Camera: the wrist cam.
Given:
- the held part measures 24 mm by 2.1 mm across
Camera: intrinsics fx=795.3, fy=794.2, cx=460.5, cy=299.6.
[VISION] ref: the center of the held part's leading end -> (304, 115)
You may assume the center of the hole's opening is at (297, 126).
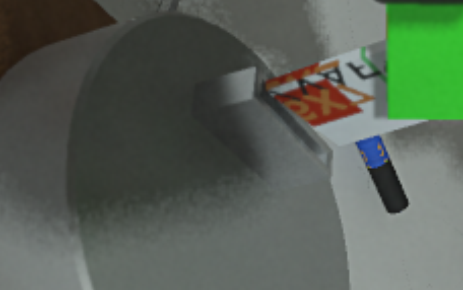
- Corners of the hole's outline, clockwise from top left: (263, 81), (328, 152), (328, 165), (261, 95)
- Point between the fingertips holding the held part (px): (428, 83)
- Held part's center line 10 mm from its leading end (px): (347, 102)
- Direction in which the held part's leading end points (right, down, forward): [-0.90, 0.17, 0.39]
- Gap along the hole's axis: 2.2 mm
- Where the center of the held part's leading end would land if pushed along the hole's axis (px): (294, 118)
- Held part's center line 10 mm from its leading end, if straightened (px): (349, 104)
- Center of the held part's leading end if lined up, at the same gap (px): (307, 123)
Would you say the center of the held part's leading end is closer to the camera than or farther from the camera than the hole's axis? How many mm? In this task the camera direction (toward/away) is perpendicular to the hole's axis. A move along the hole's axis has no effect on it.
0.5 mm closer
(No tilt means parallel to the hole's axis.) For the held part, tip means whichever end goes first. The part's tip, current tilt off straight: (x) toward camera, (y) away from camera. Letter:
y
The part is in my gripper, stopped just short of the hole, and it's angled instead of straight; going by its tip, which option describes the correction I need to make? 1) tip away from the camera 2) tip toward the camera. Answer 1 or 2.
2
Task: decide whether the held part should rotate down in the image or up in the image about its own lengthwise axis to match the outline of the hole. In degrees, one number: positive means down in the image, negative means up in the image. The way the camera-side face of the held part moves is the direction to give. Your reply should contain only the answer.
-5.9
